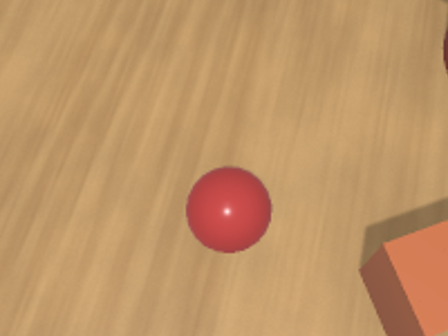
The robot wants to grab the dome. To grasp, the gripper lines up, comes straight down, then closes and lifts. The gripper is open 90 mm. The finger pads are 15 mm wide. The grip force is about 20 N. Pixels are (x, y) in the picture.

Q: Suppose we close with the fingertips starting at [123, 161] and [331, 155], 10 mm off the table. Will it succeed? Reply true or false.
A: false
